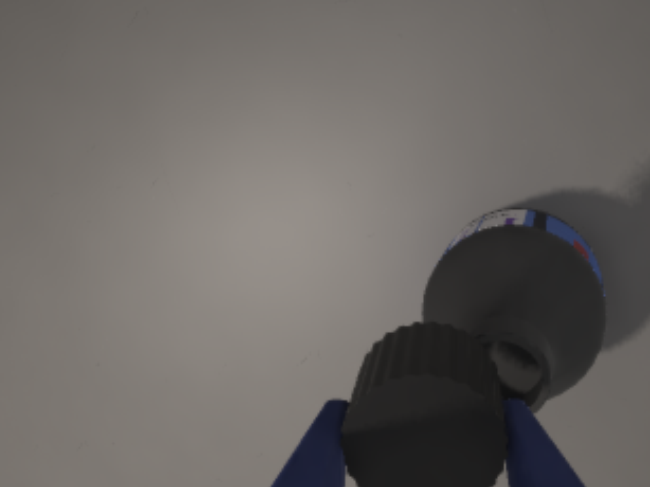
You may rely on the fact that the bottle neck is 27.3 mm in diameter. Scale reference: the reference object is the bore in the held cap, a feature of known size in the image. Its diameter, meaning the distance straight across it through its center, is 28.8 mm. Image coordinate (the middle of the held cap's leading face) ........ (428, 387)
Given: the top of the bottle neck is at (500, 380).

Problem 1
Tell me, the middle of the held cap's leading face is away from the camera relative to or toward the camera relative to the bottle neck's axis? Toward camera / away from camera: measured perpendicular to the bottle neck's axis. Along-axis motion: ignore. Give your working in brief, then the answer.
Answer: Leading end at (428, 387), bottle neck at (500, 380)
Gap along the axis ≈ 22.4 mm
Pushed straight on, it lands at (446, 348)
Its miss has a component of 13.3 px toward the camera
Scale that way ≈ 3.41 px/mm
Offset = 13.3 / 3.41 = 3.9 mm
Answer: toward
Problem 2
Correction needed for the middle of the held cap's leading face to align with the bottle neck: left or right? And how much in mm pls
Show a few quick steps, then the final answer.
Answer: Leading end at (428, 387), bottle neck at (500, 380)
Gap along the axis ≈ 22.4 mm
Pushed straight on, it lands at (446, 348)
Its miss has a component of 61.4 px left
Scale that way ≈ 3.81 px/mm
Offset = 61.4 / 3.81 = 16.1 mm
Answer: right, 16.1 mm
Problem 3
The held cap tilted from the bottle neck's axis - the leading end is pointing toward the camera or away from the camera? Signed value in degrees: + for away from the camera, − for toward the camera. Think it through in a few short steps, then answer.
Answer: If it were straight, the held cap would be seen about 30° from end-on
It's seen about 27° from end-on
Its tail end leans 30 - 27 = 3° toward the camera, so its leading end points away from the camera
Answer: 3
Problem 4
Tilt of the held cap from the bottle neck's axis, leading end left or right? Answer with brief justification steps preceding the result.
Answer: Leading end at (428, 387)
20 mm back along its center line: (425, 432)
If it were straight, that would be at (409, 432)
The difference has a component of 15.1 px right
At about 4.92 px/mm, that's 15.1 / 4.92 = 3.1 mm
Its tail end leans asin(3.1 / 20) = 9° that way, so its leading end points left
Answer: left
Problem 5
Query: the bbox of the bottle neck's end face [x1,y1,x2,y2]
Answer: [451, 334, 549, 422]
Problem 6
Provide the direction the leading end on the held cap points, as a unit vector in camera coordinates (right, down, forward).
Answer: [0.07, -0.46, 0.89]
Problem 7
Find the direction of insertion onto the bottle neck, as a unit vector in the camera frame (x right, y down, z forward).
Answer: [0.23, -0.46, 0.86]
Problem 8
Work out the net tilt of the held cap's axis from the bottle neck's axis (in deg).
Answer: 9 degrees
